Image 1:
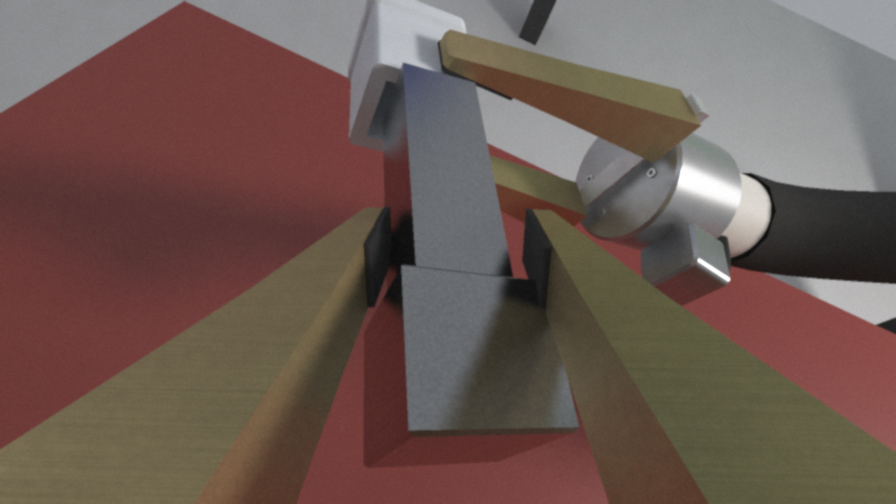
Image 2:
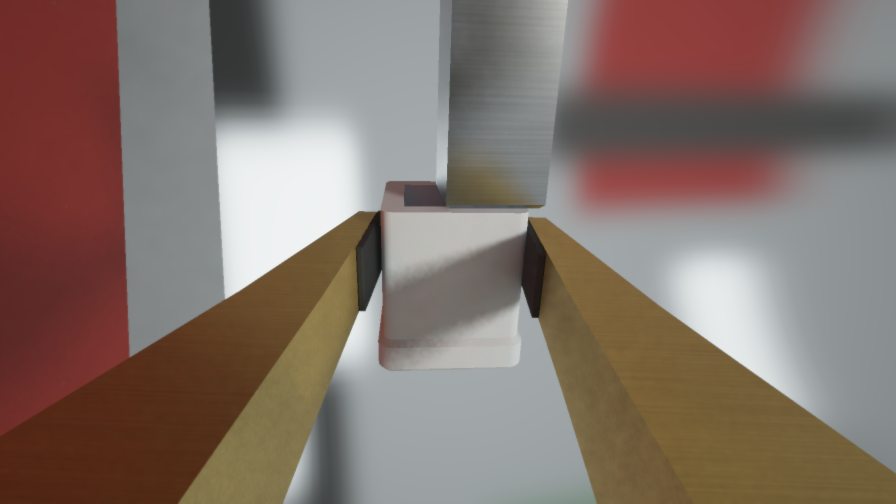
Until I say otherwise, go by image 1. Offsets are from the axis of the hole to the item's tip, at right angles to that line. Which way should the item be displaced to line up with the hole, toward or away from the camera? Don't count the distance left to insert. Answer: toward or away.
away
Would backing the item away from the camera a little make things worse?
No
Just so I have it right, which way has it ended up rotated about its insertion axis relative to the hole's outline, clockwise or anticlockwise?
Anticlockwise
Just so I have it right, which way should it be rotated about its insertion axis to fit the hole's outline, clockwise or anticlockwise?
Clockwise
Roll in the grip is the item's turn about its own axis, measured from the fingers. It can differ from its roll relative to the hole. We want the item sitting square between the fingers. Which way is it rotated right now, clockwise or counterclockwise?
Right now it's rotated clockwise, by 22°.
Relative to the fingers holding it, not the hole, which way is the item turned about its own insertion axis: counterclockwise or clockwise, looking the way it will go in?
Clockwise
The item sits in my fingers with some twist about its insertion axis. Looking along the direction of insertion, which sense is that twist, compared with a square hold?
Clockwise
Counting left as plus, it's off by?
-7.3 mm
